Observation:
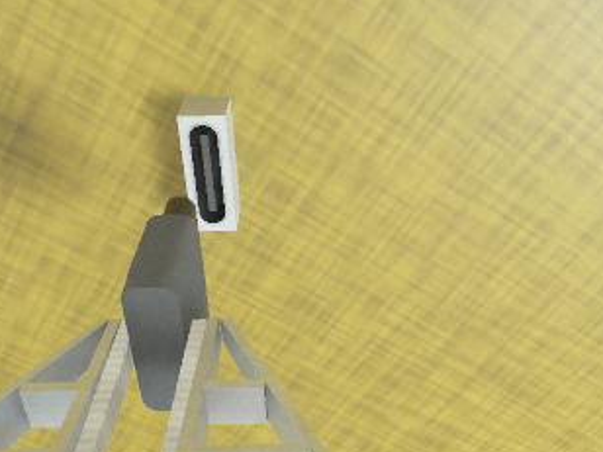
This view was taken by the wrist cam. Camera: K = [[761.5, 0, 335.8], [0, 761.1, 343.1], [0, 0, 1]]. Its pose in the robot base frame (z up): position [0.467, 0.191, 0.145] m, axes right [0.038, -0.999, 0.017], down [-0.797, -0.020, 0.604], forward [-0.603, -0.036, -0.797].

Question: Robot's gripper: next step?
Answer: It's lined up and straight, so push it straight in.
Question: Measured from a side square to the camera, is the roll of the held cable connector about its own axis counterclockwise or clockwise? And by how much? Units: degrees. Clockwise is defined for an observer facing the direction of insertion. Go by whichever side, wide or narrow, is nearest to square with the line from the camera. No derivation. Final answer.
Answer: counterclockwise, 20°
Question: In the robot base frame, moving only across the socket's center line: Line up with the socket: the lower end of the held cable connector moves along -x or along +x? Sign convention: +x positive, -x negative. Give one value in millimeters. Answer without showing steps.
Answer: 0
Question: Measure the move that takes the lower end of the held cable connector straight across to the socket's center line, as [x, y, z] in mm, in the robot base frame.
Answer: [0.1, 0.0, 0.0]
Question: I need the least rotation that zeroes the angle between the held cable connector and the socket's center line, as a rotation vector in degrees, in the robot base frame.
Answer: [0, 0, 0]
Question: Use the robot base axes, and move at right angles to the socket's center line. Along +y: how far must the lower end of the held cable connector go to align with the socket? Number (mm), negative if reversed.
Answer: 0
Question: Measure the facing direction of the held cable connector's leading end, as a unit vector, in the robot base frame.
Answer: [0.00, 0.00, -1.00]
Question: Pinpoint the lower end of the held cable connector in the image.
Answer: (187, 250)
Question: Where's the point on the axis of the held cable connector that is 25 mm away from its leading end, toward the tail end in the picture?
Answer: (162, 342)
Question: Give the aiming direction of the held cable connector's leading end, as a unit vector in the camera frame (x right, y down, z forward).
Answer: [-0.02, -0.60, 0.80]
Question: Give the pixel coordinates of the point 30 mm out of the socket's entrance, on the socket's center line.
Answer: (186, 255)
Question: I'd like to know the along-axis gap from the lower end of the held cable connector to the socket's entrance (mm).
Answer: 28 mm
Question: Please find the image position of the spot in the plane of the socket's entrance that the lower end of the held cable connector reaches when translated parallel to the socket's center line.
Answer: (207, 176)
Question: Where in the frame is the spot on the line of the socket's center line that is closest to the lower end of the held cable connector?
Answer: (187, 250)
